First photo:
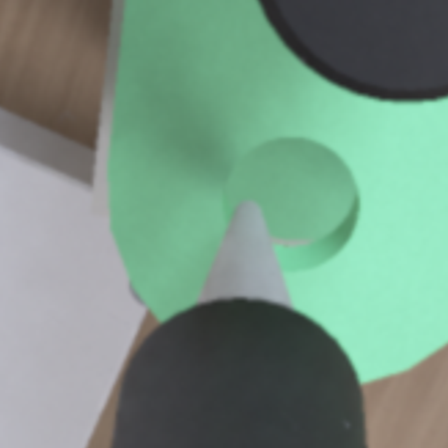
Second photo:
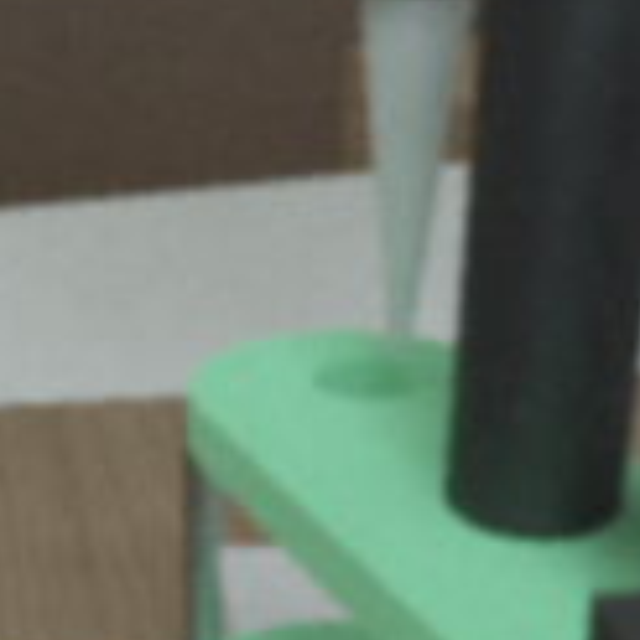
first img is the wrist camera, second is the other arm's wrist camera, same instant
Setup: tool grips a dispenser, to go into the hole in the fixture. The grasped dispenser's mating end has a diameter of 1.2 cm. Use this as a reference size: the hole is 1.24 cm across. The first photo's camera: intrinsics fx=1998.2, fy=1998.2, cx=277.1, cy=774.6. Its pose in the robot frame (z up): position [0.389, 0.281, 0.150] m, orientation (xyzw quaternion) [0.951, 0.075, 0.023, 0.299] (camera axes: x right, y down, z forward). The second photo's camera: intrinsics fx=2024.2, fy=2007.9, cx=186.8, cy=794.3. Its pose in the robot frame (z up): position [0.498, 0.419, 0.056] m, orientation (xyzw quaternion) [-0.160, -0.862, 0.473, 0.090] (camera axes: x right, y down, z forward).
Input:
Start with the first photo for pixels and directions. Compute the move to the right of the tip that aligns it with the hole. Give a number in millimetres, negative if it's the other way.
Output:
4
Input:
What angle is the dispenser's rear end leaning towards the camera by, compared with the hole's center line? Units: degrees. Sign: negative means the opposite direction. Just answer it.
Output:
-1
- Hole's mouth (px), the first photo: [291, 205]
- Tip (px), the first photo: [247, 213]
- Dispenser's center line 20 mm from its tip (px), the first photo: [245, 301]
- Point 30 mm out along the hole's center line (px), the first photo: [293, 335]
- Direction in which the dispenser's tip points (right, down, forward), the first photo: [0.00, -0.58, 0.81]
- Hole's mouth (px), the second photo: [366, 380]
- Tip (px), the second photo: [398, 348]
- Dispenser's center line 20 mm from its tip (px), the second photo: [407, 171]
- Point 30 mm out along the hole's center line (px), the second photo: [380, 113]
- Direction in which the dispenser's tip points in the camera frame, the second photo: [0.01, 0.85, 0.53]
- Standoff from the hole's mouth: 3 mm
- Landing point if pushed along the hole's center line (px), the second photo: [396, 375]
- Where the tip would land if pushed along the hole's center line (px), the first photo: [248, 200]
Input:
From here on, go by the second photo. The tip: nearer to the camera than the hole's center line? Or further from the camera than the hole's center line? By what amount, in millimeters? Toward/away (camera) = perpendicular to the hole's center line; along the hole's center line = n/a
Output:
2 mm further
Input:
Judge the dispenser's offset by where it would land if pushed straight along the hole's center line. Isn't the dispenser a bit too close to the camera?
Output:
No
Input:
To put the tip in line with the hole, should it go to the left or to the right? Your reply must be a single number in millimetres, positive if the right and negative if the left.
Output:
-3
